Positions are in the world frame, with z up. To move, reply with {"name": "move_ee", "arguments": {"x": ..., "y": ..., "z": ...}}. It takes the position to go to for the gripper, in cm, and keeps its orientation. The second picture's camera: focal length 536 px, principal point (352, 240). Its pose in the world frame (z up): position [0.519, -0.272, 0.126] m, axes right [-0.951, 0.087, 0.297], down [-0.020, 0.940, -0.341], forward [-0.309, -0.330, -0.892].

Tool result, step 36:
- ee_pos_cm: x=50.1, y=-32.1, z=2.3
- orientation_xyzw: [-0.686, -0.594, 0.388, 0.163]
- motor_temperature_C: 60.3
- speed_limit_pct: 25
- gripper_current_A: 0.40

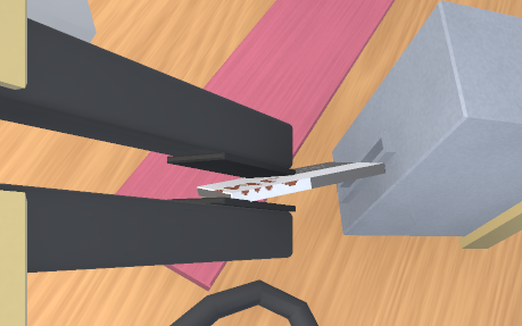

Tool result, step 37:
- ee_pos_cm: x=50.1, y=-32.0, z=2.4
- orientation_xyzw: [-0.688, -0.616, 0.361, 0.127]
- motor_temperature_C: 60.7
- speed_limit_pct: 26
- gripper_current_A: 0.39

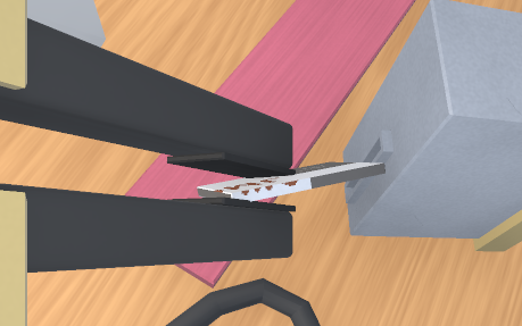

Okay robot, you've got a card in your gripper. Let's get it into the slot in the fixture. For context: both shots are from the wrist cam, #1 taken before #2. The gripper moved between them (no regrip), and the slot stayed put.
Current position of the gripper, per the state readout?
x=50.1, y=-32.0, z=2.4
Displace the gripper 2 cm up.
{"name": "move_ee", "arguments": {"x": 50.1, "y": -32.0, "z": 4.4}}
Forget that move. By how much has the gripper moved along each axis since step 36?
x=0.0, y=0.1, z=0.1
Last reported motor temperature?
60.7 C
